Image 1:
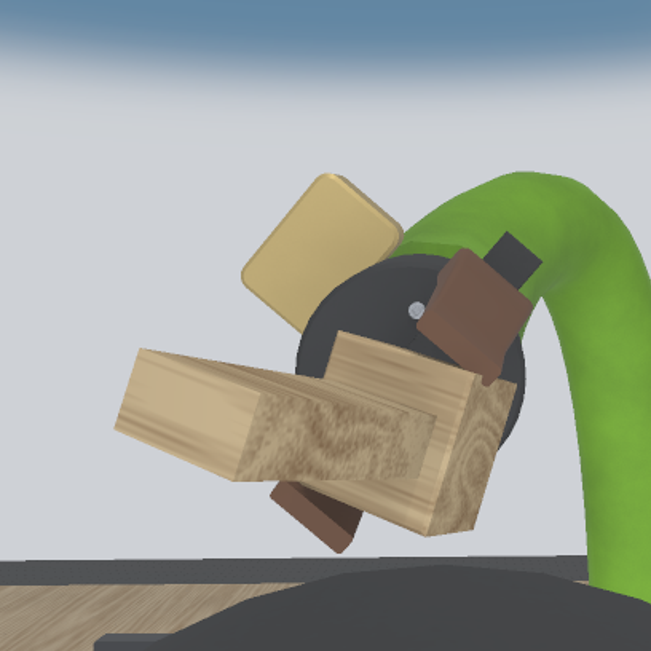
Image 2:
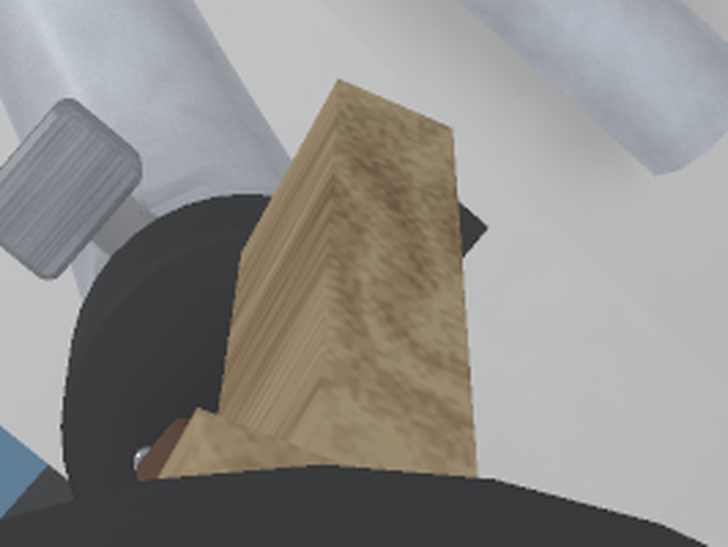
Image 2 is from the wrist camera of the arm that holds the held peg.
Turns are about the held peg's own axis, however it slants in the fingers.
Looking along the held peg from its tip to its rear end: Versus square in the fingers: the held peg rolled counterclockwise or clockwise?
counterclockwise

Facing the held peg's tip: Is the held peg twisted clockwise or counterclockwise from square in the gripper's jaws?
counterclockwise

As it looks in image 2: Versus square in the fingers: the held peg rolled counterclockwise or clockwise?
clockwise

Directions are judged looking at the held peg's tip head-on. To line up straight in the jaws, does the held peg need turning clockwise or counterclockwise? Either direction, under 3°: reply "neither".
clockwise
